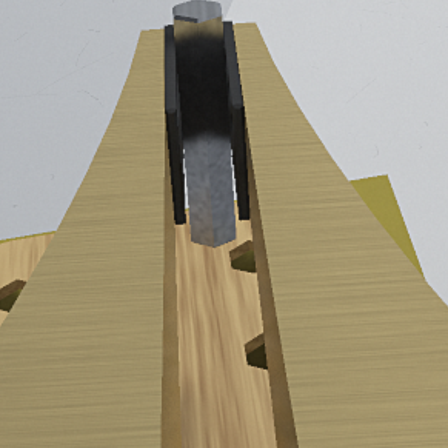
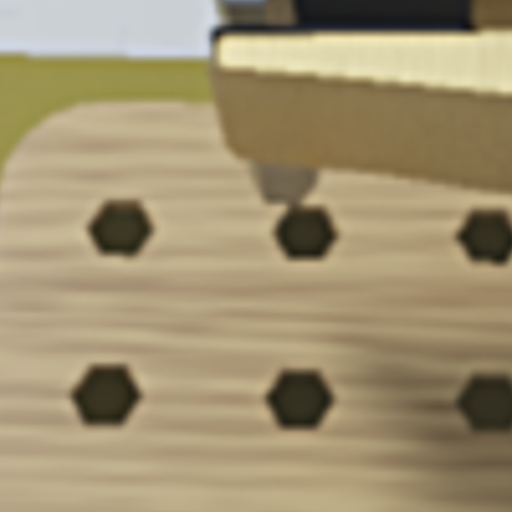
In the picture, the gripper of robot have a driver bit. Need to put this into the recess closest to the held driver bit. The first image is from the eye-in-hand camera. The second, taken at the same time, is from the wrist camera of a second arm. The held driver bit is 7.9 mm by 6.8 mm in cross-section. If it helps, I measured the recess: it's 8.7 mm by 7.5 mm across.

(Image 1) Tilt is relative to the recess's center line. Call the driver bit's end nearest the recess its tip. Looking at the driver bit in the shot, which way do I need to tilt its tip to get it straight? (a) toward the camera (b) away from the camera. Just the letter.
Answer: b

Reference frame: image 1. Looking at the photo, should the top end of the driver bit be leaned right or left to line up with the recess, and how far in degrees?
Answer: Left, 5°

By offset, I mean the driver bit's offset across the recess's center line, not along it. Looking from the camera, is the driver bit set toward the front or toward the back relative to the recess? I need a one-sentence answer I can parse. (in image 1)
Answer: It is set toward the back.

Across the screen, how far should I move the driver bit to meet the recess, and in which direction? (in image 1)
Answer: 5 mm to the right
